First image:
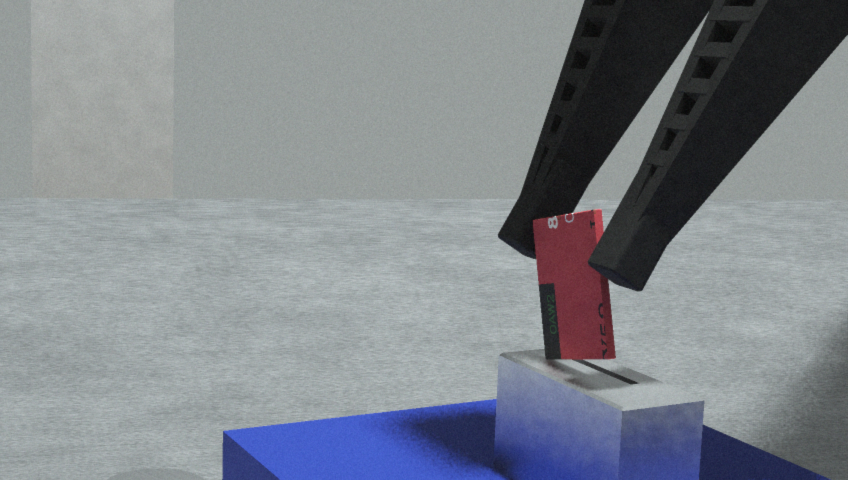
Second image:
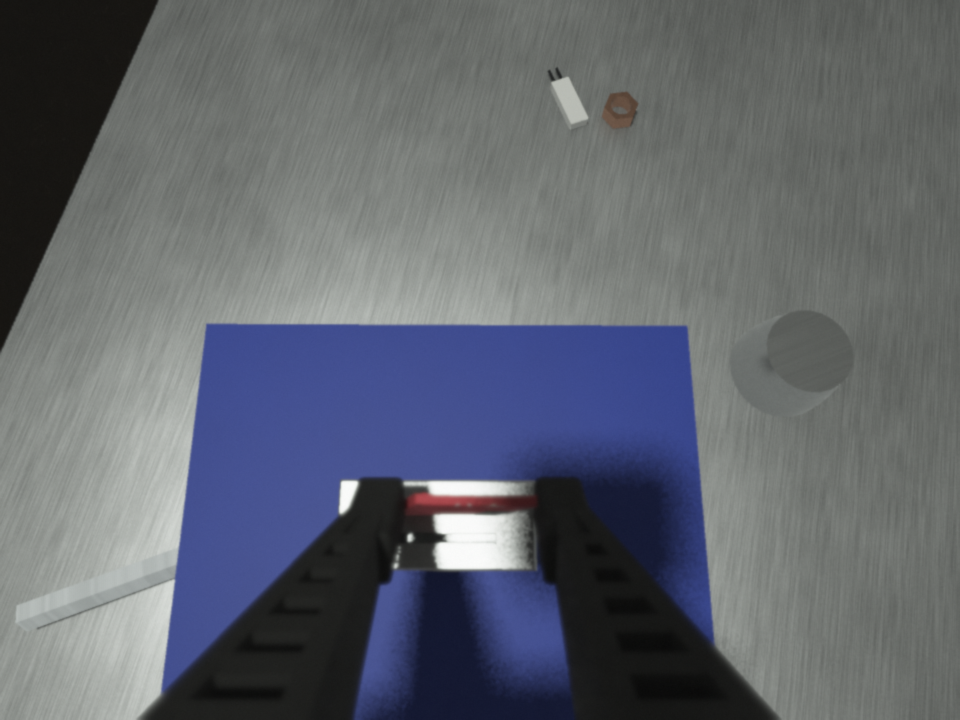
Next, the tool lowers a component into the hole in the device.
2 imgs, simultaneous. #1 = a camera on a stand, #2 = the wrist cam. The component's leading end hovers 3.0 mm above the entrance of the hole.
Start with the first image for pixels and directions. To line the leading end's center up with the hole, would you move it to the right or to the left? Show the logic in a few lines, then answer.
Leading end at (579, 359), hole at (602, 370)
Gap along the axis ≈ 3.0 mm
Pushed straight in, it lands at (578, 372)
Its miss has a component of 23.1 px to the left
Scale that way ≈ 4.55 px/mm
Offset = 23.1 / 4.55 = 5.1 mm
So: right
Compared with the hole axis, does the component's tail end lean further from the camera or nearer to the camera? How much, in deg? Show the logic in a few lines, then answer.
If it were straight, the component would be seen about 76° from end-on
It's seen about 87° from end-on
Its tail end leans 87 - 76 = 11° further from the camera, so its leading end points nearer to the camera
So: further, 11 degrees
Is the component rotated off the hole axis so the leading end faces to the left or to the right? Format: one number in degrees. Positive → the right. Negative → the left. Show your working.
Leading end at (579, 359)
30 mm back along its center line: (566, 223)
If it were straight, that would be at (587, 224)
The difference has a component of 21.1 px to the left
At about 4.6 px/mm, that's 21.1 / 4.6 = 4.6 mm
Its tail end leans asin(4.6 / 30) = 9° that way, so its leading end points to the right
So: 9
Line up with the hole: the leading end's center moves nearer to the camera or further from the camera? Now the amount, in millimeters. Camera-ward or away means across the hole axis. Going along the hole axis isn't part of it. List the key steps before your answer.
Leading end at (579, 359), hole at (602, 370)
Gap along the axis ≈ 3.0 mm
Pushed straight in, it lands at (578, 372)
Its miss has a component of 4.0 px nearer to the camera
Scale that way ≈ 1.14 px/mm
Offset = 4.0 / 1.14 = 3.5 mm
So: further, 3.5 mm
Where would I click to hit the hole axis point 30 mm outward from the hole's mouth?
(610, 237)
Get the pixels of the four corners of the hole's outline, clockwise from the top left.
(566, 357), (575, 356), (640, 383), (630, 384)
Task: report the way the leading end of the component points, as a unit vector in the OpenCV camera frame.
[0.09, 0.99, -0.05]
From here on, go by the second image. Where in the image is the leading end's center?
(445, 510)
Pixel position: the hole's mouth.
(445, 538)
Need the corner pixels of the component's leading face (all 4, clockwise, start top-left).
(395, 505), (494, 507), (495, 516), (394, 514)
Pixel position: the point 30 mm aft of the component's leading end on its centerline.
(475, 500)
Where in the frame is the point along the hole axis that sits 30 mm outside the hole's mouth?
(437, 535)
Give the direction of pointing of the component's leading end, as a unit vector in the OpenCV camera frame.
[-0.24, 0.28, 0.93]
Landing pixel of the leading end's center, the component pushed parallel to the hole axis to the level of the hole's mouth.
(446, 511)
